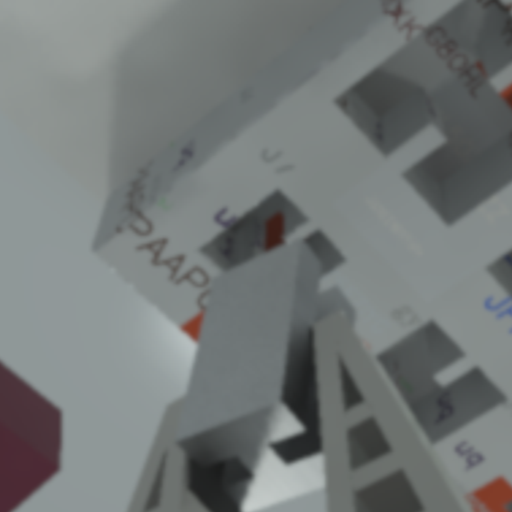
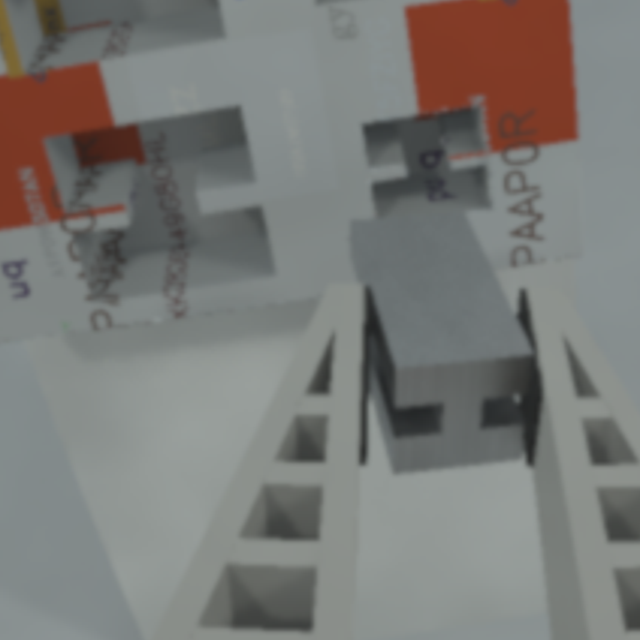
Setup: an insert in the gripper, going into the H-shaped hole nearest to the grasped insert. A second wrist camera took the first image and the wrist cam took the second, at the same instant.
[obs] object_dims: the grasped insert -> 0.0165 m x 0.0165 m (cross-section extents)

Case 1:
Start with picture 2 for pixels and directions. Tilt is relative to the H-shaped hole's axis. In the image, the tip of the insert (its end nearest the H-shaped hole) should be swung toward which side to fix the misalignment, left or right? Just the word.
right

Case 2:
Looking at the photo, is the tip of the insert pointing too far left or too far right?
It's pointing too far left.

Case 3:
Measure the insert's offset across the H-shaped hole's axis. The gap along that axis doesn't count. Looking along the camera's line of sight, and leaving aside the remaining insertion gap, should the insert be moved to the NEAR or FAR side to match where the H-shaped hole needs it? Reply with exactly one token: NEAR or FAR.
NEAR

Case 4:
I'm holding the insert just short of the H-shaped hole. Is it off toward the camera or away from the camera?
It's off away from the camera.

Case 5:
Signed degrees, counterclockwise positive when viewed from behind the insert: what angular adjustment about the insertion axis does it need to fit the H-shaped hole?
+9
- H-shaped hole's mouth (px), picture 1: (273, 254)
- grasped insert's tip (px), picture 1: (284, 294)
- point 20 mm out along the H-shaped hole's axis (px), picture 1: (270, 320)
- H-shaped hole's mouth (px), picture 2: (427, 167)
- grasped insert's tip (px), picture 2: (406, 265)
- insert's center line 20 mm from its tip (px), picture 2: (435, 344)
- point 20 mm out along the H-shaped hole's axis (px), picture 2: (443, 231)
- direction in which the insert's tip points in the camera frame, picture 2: [-0.16, -0.46, 0.87]
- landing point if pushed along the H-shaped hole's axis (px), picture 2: (393, 192)
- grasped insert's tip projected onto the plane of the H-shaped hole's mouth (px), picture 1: (286, 222)

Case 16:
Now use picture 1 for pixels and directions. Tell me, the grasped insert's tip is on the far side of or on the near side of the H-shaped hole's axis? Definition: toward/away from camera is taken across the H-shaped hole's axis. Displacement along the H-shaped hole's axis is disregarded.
near side

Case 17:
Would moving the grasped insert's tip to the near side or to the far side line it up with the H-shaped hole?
far side
